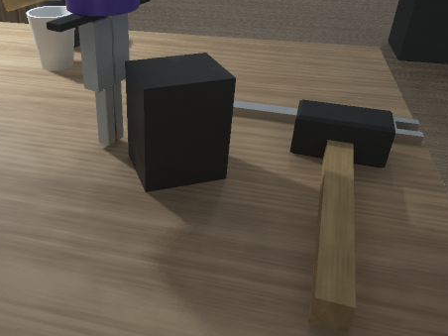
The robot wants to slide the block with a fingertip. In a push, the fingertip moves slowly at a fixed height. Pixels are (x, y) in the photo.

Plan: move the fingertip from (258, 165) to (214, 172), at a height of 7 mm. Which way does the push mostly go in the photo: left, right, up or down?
left

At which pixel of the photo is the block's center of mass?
(176, 120)

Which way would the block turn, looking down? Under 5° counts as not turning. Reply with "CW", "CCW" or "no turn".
CW
